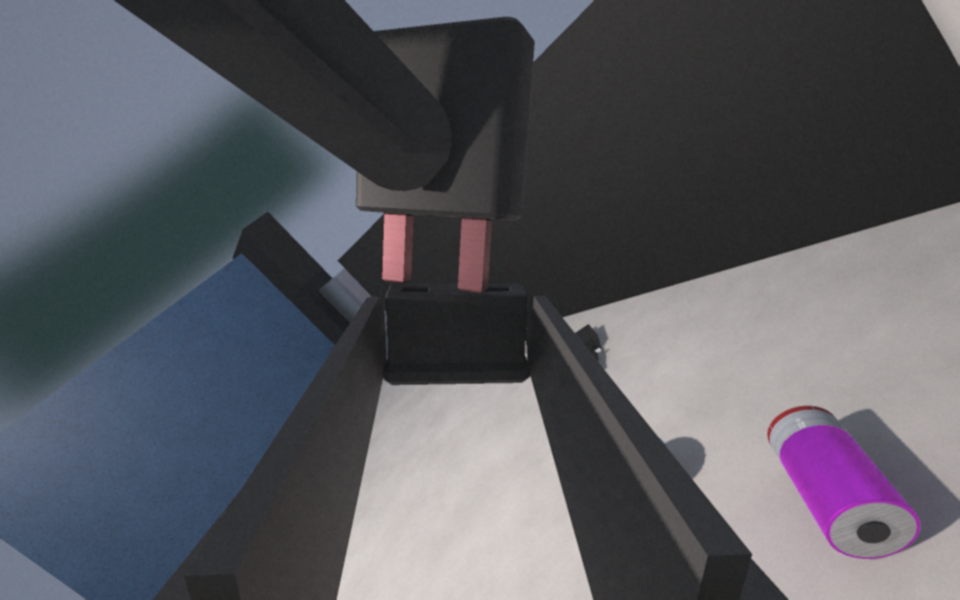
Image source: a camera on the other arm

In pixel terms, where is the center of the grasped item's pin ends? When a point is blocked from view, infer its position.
(433, 285)
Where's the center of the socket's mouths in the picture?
(456, 288)
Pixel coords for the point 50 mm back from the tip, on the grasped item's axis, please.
(443, 80)
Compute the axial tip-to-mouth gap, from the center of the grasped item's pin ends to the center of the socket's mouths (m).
0.0021 m
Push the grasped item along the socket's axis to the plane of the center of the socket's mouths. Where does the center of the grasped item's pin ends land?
(433, 293)
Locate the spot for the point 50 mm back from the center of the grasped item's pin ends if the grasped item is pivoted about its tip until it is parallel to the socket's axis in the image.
(429, 73)
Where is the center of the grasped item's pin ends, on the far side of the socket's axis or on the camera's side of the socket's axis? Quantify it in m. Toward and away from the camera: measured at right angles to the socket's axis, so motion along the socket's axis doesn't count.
Camera's side, 0.0045 m
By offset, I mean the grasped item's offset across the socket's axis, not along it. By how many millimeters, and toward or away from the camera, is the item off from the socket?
4.5 mm toward the camera.
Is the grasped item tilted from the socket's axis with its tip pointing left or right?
Left
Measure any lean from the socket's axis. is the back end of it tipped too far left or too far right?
right
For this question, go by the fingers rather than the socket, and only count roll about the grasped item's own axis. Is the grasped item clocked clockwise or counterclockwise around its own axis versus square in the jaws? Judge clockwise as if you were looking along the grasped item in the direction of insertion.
Clockwise
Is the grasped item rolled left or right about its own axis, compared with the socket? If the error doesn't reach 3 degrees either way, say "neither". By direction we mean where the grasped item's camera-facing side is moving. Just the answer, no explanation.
Left
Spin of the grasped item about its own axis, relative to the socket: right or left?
Left
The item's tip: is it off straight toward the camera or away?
Toward, by 6.9°.
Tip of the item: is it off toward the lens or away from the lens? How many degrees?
Toward the lens, 6.9°
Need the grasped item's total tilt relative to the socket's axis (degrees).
7.7 degrees
